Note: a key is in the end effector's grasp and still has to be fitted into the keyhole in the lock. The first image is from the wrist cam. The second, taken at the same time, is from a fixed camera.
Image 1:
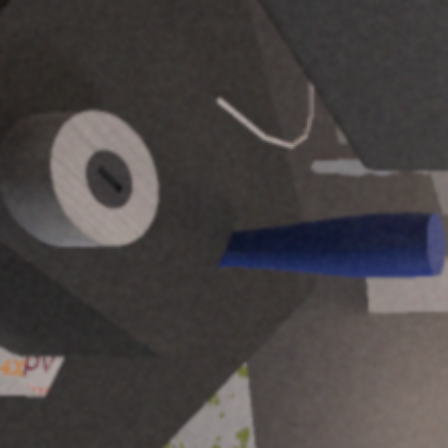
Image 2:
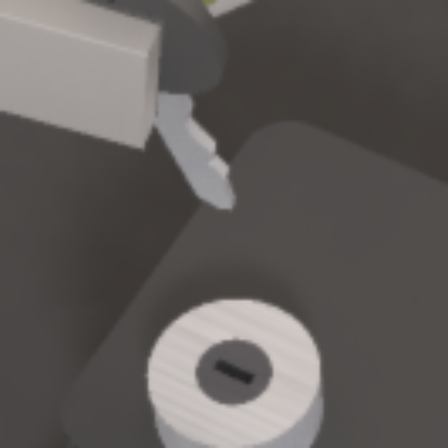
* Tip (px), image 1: (314, 166)
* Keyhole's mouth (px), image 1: (110, 179)
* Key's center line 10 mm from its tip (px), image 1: (353, 164)
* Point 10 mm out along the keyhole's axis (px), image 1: (151, 177)
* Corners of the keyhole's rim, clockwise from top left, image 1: (100, 164), (123, 186), (119, 194), (96, 172)
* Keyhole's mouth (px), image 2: (234, 372)
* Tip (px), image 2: (227, 203)
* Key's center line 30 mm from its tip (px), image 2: (161, 89)
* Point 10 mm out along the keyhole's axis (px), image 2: (229, 341)
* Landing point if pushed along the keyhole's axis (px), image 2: (248, 363)
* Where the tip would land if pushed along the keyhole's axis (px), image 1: (119, 174)

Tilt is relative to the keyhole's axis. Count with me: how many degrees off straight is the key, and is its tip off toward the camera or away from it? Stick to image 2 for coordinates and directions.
2 degrees, away from the camera.

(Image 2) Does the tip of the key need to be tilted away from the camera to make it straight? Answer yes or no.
no

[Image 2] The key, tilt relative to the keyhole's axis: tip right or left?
Right

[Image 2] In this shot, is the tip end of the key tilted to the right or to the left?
It's tilted to the right.

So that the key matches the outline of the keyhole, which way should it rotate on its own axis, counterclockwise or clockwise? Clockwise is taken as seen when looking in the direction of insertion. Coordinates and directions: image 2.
Clockwise

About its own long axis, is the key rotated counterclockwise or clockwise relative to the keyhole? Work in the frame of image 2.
Counterclockwise

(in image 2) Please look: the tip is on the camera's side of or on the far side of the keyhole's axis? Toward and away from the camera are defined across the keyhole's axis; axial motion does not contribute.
Far side

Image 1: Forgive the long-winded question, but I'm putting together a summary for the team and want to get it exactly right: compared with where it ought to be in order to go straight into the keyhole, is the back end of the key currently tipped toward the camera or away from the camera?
Toward

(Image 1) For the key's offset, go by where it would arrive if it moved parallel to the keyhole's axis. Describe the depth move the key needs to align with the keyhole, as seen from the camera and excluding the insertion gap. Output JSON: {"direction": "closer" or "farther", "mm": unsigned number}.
{"direction": "closer", "mm": 2.8}
